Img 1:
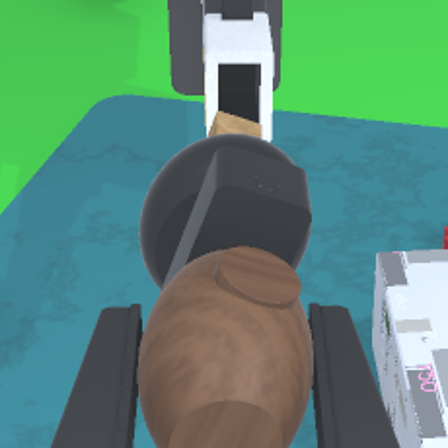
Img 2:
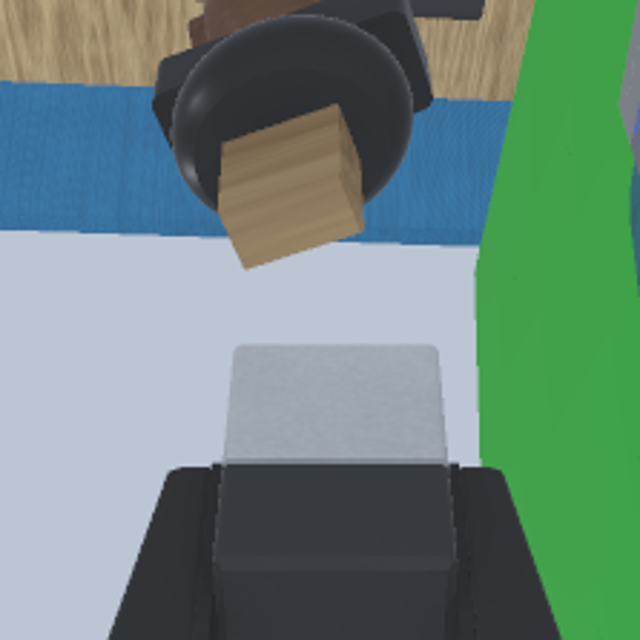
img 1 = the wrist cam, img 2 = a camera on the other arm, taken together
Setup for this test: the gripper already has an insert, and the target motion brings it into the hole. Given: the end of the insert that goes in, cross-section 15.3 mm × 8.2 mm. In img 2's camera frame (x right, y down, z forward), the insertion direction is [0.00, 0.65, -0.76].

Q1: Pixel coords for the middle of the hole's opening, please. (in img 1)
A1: (239, 98)

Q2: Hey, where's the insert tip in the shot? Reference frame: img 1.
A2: (224, 151)

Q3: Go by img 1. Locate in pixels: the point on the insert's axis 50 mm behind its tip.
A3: (225, 327)

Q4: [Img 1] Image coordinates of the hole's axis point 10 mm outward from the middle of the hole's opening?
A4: (241, 122)

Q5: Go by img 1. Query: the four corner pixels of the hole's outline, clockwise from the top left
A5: (218, 63), (260, 63), (259, 132), (218, 133)

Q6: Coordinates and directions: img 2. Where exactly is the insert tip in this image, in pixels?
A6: (291, 224)

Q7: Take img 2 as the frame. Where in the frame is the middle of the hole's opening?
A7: (335, 400)

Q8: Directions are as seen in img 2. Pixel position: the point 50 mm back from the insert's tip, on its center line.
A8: (293, 41)

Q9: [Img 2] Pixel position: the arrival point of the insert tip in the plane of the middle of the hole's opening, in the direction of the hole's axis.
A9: (283, 370)

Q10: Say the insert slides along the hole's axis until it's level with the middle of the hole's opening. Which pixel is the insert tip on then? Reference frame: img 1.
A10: (220, 75)

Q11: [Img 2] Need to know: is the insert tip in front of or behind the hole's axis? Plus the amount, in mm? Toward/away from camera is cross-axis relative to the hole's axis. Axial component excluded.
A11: In front, 3.6 mm

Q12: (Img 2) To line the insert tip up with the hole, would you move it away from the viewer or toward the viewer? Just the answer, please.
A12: Away

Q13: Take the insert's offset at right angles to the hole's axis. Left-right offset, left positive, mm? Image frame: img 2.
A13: 5.4 mm

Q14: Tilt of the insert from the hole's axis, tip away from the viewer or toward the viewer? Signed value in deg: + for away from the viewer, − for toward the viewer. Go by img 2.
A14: 1

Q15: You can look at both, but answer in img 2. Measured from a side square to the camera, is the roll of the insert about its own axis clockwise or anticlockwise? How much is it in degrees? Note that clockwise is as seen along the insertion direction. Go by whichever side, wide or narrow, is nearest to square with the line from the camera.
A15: Clockwise, 22 degrees

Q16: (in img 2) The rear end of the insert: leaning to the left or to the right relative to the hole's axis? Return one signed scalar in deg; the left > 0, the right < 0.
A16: 1

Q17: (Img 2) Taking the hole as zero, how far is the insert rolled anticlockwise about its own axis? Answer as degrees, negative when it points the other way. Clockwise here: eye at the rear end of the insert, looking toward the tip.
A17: -20

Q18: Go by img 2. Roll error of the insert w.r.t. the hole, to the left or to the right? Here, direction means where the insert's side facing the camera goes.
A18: Left

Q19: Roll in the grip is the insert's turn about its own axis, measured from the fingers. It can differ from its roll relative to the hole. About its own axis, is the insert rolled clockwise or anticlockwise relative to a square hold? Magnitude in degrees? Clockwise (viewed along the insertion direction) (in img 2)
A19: Clockwise, 20 degrees

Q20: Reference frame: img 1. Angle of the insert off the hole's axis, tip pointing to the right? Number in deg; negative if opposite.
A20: 1

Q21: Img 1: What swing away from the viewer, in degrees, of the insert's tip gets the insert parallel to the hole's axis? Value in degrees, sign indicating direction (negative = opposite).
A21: -1
